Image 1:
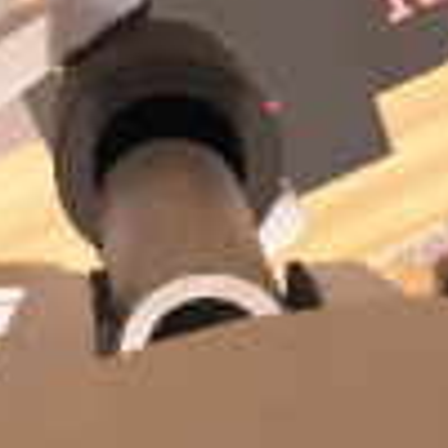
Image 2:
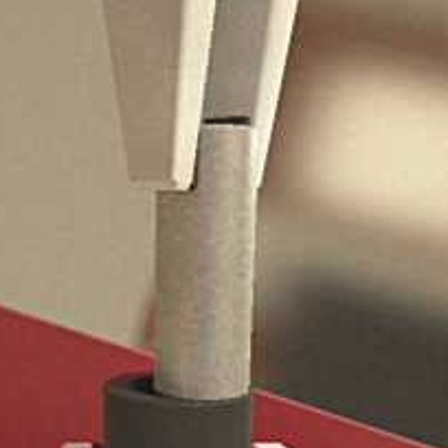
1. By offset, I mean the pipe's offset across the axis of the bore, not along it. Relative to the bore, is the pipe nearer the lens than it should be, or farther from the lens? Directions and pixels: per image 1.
Farther

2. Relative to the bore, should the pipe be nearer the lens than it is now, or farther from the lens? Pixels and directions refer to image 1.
Nearer

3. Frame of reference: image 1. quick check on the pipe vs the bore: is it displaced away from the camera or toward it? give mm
away from the camera, 5.2 mm
